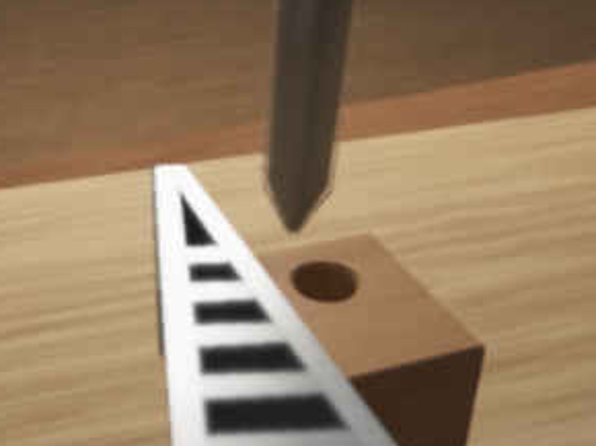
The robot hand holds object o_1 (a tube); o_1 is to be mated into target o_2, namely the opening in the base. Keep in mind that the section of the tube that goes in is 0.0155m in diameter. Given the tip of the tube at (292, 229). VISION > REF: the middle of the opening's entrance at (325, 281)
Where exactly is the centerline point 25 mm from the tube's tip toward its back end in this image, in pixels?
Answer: (301, 140)
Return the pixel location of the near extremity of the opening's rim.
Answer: (325, 299)
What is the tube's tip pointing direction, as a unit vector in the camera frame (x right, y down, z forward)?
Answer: [0.02, 0.78, 0.63]
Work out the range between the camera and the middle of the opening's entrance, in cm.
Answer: 21.4 cm
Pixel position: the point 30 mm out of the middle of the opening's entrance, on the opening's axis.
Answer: (332, 182)
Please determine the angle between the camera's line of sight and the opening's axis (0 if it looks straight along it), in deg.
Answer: 55
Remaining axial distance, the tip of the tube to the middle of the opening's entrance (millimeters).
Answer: 28.8 mm
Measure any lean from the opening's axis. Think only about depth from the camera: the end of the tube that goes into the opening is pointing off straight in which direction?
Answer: Away from the camera
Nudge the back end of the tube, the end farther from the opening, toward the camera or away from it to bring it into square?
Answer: Away from it
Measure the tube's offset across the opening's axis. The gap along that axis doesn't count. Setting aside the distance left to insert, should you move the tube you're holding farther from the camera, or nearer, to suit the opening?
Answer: Farther
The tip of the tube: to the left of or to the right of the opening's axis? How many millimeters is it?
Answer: 8.8 mm left
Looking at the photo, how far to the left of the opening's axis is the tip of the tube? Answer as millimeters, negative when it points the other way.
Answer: 8.8
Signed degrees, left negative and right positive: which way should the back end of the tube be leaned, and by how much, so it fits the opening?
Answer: -3°
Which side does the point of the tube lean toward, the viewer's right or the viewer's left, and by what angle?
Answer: The viewer's left, 3°
